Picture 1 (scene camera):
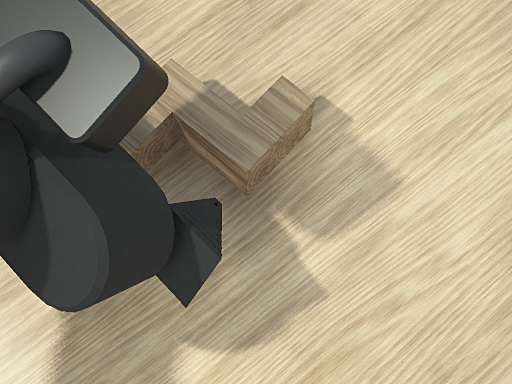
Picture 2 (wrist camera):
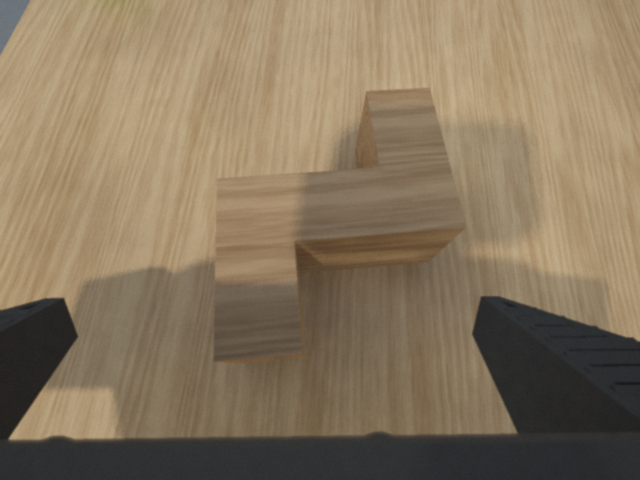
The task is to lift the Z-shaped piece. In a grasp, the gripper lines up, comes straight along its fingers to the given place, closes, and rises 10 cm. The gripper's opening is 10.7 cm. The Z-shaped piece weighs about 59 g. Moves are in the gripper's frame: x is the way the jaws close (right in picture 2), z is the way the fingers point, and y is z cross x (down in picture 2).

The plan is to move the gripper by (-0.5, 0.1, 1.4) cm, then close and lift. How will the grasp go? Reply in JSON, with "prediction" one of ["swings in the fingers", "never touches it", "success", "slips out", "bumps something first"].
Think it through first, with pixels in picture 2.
Open fingertips: (87, 291) and (439, 290)
Their height above the table: 2.1 cm
Way in: clear.
The fingers overlap it by 2.4 cm from their tips.
Width at the pads: 2.3 cm
Once gripped, the pads press on it head-on.
Weight: about 59 g
Center of mass: (335, 225)
The pads can hold that.
Answer: {"prediction": "success"}
